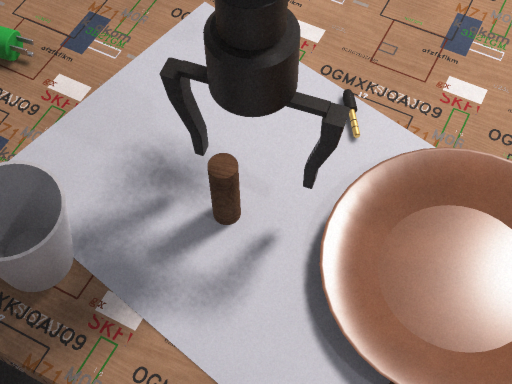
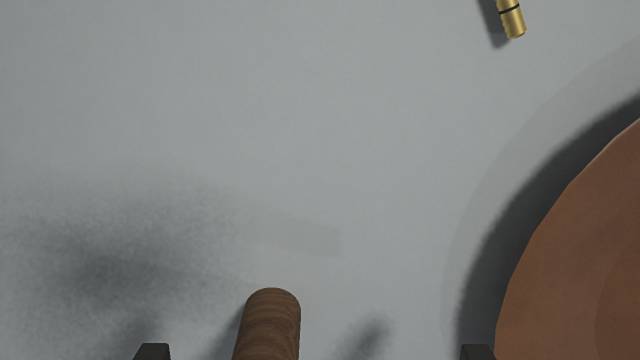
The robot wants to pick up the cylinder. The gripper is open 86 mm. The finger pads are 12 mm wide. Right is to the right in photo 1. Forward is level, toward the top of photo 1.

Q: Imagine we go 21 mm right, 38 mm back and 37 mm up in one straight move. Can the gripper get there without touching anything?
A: No.
